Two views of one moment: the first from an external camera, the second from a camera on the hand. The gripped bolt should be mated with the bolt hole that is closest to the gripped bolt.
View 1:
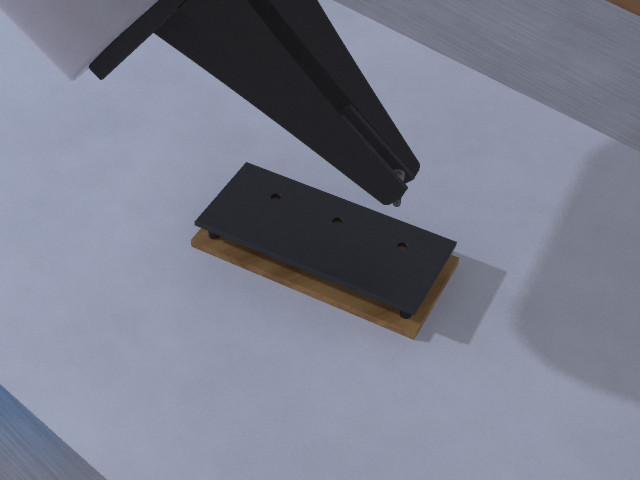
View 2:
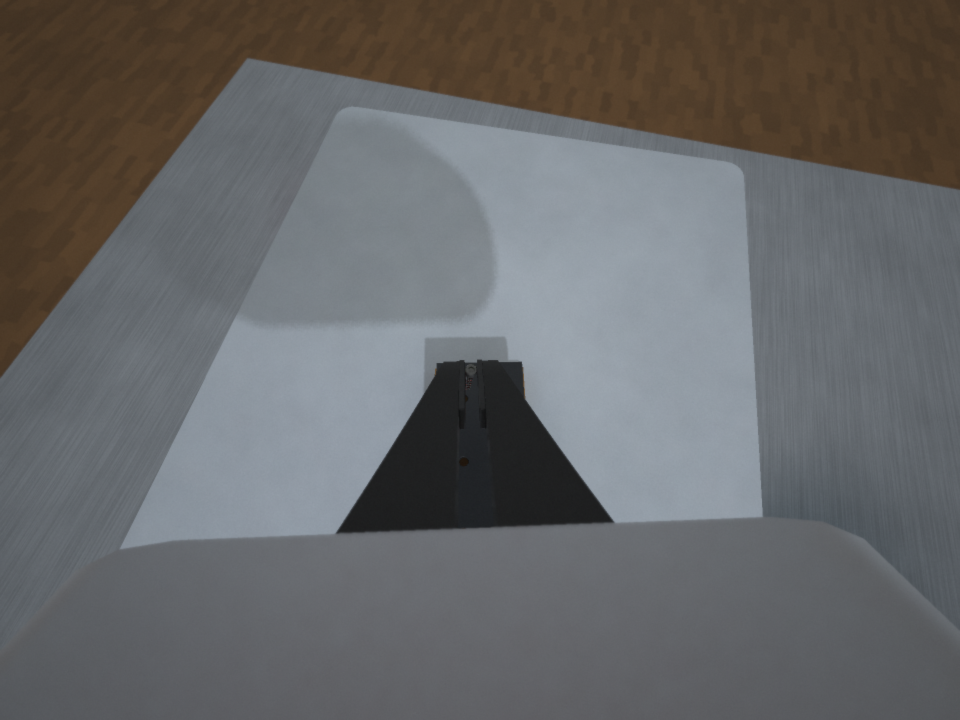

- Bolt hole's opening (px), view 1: (402, 245)
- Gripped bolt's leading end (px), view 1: (396, 204)
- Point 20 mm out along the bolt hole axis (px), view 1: (406, 210)
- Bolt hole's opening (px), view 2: (463, 398)
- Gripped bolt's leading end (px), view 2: (466, 386)
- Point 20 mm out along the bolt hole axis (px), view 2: (462, 382)
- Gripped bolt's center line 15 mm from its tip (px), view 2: (470, 372)
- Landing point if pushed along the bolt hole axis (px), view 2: (467, 405)
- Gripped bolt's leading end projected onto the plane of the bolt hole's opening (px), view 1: (392, 246)

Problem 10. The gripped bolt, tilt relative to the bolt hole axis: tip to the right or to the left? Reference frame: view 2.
Left

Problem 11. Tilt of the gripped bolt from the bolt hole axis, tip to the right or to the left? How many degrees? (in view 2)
Left, 7°

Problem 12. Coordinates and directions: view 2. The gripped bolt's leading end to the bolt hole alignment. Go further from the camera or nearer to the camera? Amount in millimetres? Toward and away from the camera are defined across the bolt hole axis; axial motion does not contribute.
Further, 3.5 mm

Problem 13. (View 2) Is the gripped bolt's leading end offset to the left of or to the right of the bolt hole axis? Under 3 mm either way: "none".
none

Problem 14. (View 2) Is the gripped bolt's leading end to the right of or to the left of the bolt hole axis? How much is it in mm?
Right, 1.8 mm

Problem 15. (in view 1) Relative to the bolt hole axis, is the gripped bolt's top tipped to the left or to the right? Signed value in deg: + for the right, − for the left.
-2
